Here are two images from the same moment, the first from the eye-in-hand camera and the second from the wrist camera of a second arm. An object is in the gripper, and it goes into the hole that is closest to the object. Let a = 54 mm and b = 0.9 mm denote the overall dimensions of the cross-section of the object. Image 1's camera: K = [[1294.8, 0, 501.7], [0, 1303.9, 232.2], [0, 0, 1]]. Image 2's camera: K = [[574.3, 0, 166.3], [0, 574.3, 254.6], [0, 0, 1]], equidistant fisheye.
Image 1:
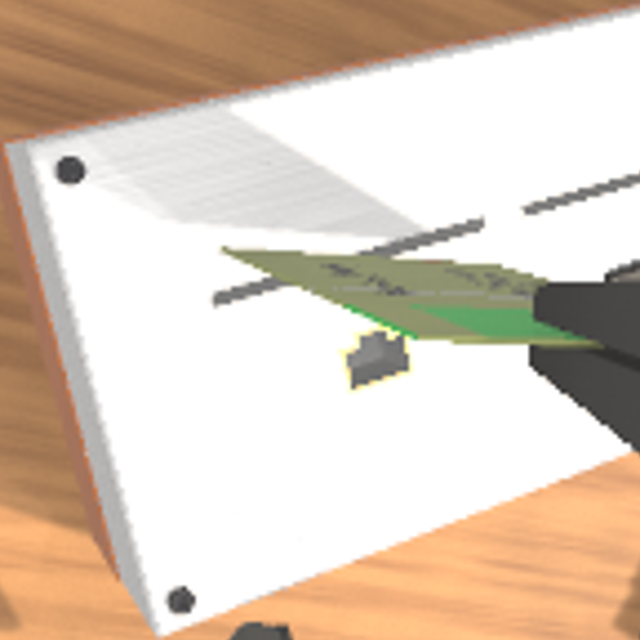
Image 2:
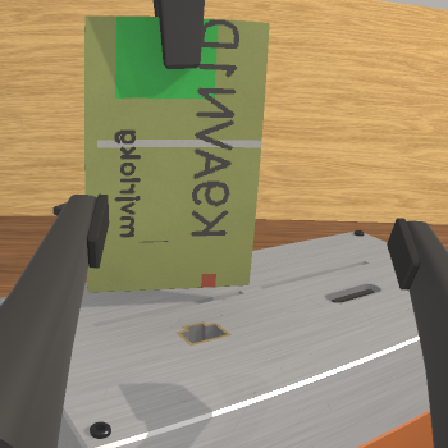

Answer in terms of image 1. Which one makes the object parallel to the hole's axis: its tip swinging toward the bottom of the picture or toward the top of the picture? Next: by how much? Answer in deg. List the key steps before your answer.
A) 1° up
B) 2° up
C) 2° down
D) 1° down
Tip at (363, 257)
50 mm back along its center line: (486, 299)
If it were straight, that would be at (483, 286)
The difference has a component of 12.1 px toward the bottom of the picture
At about 6.77 px/mm, that's 12.1 / 6.77 = 1.8 mm
Its tail end leans asin(1.8 / 50) = 2° that way, so its tip points toward the top of the picture
=> C
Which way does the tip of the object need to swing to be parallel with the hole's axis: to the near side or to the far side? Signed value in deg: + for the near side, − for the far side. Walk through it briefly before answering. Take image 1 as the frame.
Tip at (363, 257)
50 mm back along its center line: (486, 299)
If it were straight, that would be at (483, 286)
The difference has a component of 6.6 px to the far side
At about 5.99 px/mm, that's 6.6 / 5.99 = 1.1 mm
Its tail end leans asin(1.1 / 50) = 1° that way, so its tip points to the near side
=> -1
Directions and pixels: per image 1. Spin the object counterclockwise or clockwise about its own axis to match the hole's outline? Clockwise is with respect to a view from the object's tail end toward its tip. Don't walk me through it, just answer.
counterclockwise
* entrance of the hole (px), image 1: (355, 259)
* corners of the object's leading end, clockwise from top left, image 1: (226, 247), (488, 262), (487, 267), (226, 252)
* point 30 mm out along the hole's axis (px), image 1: (417, 275)
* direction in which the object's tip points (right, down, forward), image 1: [-0.46, -0.11, 0.88]
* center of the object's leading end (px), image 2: (169, 288)
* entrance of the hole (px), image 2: (172, 307)
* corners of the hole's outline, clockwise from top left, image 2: (92, 323), (239, 290), (244, 293), (95, 327)
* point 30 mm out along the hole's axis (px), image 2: (173, 221)
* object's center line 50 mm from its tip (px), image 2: (175, 137)
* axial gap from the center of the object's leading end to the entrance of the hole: 6.6 mm
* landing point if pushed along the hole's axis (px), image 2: (169, 306)
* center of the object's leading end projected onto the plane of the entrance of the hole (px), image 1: (351, 254)
